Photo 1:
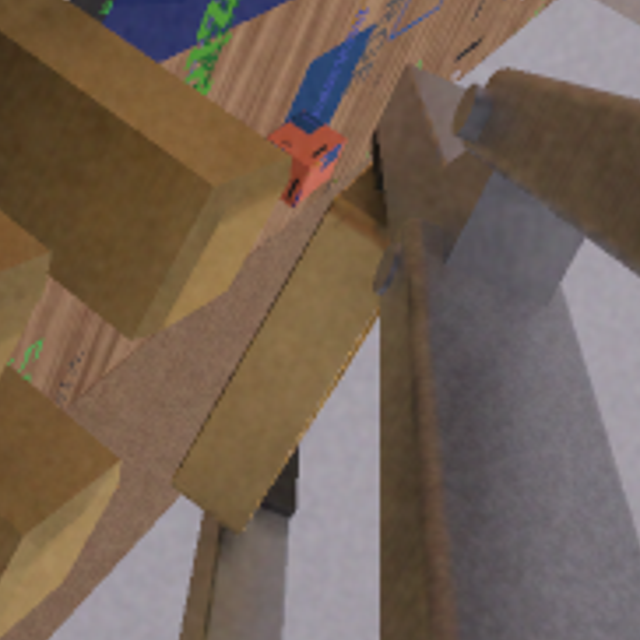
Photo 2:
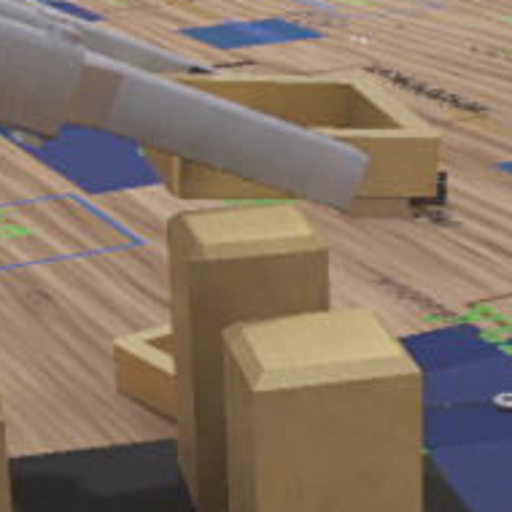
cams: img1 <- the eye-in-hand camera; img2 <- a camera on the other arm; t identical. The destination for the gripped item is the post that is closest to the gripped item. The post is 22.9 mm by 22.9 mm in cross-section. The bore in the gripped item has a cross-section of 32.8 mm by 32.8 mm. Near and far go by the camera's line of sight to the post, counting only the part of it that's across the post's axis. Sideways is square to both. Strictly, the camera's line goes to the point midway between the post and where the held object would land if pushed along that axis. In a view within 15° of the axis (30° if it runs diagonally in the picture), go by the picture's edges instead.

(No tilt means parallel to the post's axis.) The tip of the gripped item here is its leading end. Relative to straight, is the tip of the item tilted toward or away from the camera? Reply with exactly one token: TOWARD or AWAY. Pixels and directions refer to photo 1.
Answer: TOWARD

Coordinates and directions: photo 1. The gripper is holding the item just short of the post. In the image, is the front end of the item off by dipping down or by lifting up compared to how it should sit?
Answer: down

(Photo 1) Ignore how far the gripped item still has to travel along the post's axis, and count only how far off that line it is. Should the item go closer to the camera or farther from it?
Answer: Closer

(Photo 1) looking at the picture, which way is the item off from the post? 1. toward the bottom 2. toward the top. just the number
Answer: 2

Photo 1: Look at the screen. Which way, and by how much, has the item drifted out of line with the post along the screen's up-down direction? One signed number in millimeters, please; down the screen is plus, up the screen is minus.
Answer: -2 mm

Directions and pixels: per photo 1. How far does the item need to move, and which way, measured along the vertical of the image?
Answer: 2 mm toward the bottom
